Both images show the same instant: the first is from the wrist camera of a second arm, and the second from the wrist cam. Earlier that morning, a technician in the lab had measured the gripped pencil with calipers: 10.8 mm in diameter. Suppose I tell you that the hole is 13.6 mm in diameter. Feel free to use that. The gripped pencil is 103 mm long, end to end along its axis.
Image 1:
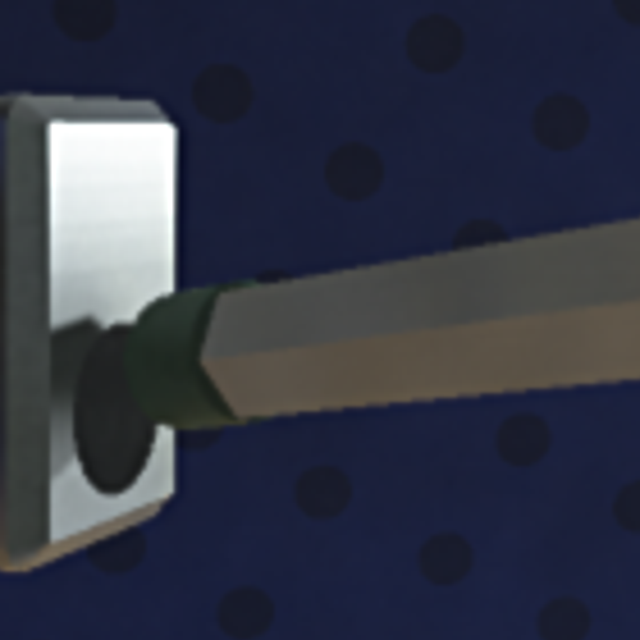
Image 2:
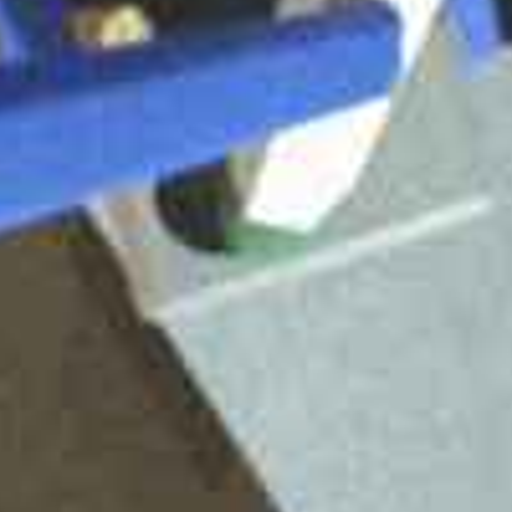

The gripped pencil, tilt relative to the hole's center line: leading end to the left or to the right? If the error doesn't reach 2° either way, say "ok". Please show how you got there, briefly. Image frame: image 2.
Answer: Leading end at (277,209)
50 mm back along its center line: (354,10)
If it were straight, that would be at (318,320)
The difference has a component of 36.6 px to the right
At about 14.15 px/mm, that's 36.6 / 14.15 = 2.6 mm
Its rear end leans asin(2.6 / 50) = 3° that way, so its leading end points to the left
=> left
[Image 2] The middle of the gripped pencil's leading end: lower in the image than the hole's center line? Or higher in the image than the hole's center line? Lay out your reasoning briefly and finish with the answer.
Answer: Leading end at (277,209), hole at (230,186)
Gap along the axis ≈ 3.2 mm
Pushed straight in, it lands at (275,203)
Its miss has a component of 20.8 px toward the bottom of the picture
Scale that way ≈ 10.19 px/mm
Offset = 20.8 / 10.19 = 2.0 mm
=> lower
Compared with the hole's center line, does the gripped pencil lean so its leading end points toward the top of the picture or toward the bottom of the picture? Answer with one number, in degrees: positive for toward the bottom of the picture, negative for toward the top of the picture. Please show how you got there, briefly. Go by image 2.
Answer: Leading end at (277,209)
50 mm back along its center line: (354,10)
If it were straight, that would be at (318,320)
The difference has a component of 296.5 px toward the top of the picture
At about 13.12 px/mm, that's 296.5 / 13.12 = 22.6 mm
Its rear end leans asin(22.6 / 50) = 27° that way, so its leading end points toward the bottom of the picture
=> 27
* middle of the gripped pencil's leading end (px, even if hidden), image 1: (174,361)
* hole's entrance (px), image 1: (119,408)
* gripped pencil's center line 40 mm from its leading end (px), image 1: (551,309)
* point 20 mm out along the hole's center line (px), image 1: (358,419)
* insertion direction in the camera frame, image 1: [-0.96, 0.00, 0.27]
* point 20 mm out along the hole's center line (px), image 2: (239,221)
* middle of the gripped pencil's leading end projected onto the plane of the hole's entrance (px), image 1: (138,360)
